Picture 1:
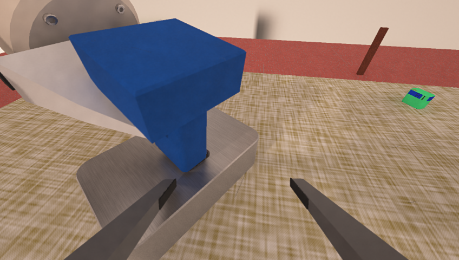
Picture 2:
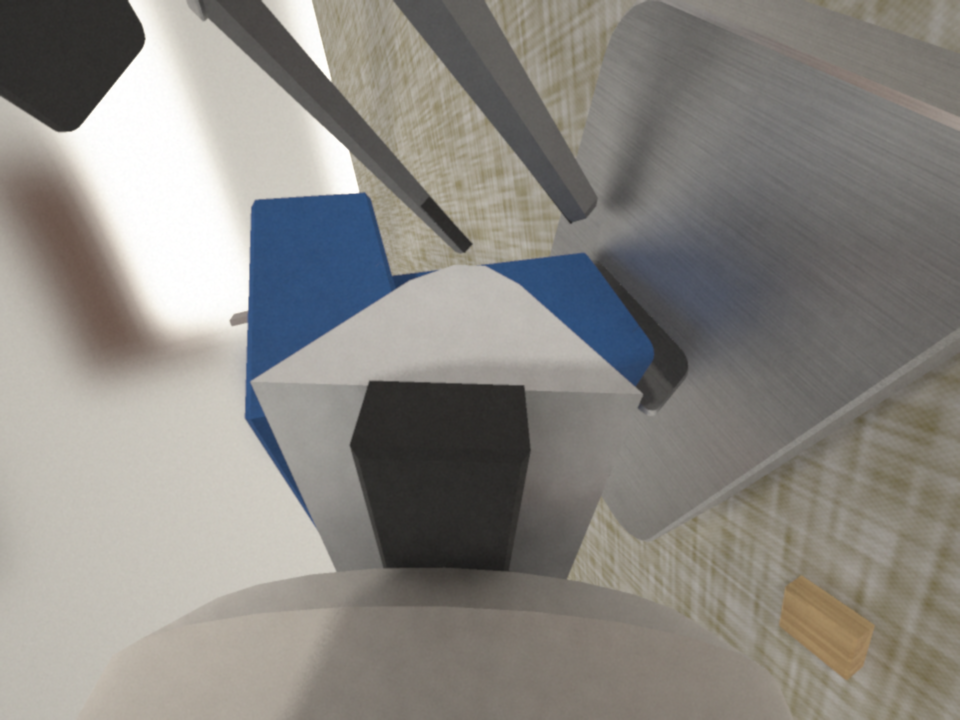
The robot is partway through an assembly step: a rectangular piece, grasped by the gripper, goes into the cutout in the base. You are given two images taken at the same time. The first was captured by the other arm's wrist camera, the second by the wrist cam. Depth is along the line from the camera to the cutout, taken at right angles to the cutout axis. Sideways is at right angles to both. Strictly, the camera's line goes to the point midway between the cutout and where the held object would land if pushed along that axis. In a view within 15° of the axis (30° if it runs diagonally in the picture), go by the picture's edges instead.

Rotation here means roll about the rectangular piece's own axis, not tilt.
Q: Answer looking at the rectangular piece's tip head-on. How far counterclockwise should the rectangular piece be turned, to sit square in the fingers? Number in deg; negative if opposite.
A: -11
